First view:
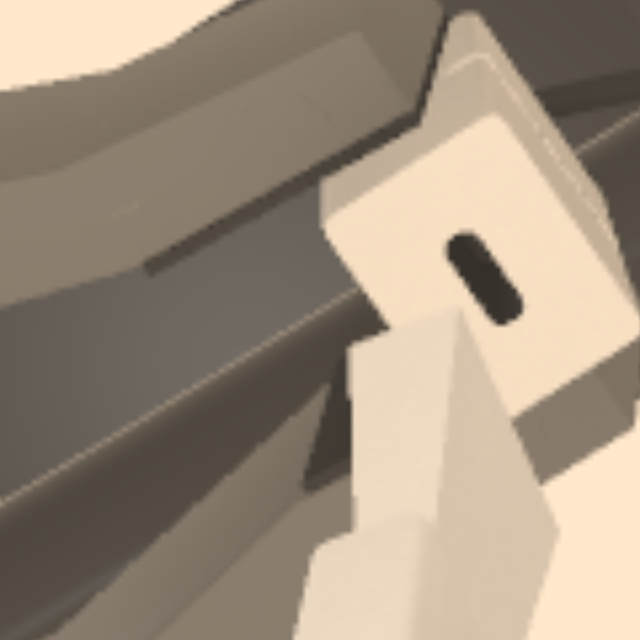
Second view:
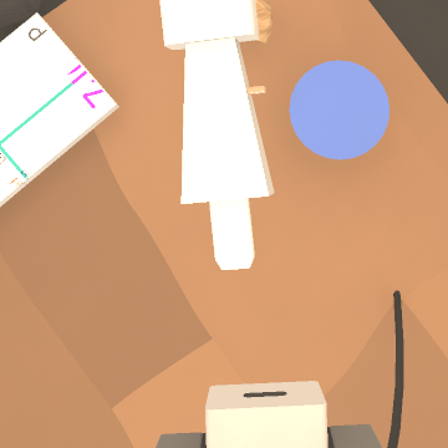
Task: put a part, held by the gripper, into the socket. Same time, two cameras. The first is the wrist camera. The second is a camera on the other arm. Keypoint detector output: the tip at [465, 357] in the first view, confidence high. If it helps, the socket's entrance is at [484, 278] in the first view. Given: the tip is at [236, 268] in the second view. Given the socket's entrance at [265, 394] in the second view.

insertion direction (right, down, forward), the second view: [0.04, 1.00, -0.05]
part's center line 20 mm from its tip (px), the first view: [446, 506]
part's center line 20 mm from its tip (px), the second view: [223, 146]
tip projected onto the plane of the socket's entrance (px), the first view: [446, 234]
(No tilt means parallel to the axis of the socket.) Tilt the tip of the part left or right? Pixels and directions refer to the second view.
Left
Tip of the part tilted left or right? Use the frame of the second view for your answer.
Right
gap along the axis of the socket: 21 mm
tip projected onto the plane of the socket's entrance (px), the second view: [240, 396]
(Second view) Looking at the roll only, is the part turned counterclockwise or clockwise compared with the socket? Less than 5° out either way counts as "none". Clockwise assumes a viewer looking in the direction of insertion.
clockwise
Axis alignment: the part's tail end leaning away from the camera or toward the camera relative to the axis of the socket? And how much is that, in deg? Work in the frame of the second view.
4.9° toward
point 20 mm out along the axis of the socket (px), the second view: [260, 270]
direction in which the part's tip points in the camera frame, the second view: [0.10, 0.99, 0.04]
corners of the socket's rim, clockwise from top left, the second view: [243, 393], [286, 391], [287, 395], [242, 397]
